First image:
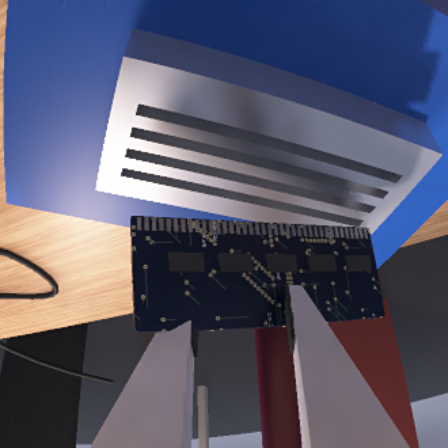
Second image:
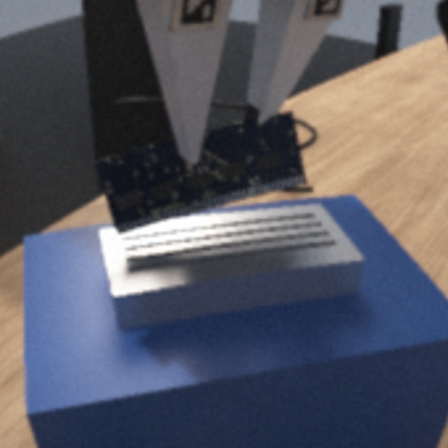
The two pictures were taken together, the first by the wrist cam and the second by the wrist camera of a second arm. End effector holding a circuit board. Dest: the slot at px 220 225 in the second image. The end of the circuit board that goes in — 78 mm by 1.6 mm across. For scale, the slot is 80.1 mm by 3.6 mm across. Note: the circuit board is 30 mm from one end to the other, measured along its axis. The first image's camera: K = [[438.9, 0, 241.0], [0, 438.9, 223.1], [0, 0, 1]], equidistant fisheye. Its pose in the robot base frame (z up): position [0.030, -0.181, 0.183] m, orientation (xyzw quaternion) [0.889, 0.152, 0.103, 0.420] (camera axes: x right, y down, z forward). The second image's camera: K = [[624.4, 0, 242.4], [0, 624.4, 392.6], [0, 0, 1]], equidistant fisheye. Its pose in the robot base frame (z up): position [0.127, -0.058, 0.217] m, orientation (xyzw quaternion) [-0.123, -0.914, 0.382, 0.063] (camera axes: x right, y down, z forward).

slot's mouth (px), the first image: (252, 199)
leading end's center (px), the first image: (264, 223)
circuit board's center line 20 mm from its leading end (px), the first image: (272, 290)
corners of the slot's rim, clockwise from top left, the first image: (122, 167), (364, 220), (358, 227), (120, 176)
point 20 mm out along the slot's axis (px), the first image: (257, 253)
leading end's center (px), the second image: (213, 207)
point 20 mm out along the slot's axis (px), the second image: (221, 180)
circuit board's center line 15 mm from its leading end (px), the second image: (204, 171)
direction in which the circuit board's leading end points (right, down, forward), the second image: [0.21, 0.84, 0.50]
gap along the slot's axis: 8.7 mm
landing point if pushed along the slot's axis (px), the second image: (213, 227)
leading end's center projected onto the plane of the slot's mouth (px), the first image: (262, 201)
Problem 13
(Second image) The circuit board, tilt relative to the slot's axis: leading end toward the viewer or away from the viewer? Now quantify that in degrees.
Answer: 14° toward
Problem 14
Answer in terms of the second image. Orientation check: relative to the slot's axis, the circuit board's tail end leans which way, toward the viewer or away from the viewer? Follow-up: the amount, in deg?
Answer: 14° away
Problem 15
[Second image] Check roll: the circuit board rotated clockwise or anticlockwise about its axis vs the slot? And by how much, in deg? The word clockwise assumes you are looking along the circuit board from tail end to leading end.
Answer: 1° clockwise
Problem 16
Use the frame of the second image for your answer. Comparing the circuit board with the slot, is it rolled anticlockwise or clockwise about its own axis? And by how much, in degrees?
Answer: 1° clockwise
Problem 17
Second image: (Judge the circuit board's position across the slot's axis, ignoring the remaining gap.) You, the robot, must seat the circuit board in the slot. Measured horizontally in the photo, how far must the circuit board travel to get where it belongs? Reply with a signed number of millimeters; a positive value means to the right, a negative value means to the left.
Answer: +2.9 mm
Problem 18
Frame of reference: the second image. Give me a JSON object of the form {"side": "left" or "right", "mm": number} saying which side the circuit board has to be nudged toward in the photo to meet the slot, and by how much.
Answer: {"side": "right", "mm": 2.9}
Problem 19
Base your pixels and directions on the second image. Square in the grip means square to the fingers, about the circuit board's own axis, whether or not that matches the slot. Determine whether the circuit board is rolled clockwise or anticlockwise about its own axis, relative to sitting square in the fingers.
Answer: clockwise
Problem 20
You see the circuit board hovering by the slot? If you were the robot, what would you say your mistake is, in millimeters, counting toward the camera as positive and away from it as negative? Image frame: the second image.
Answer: +1.0 mm
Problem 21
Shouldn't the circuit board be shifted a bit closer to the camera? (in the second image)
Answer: No
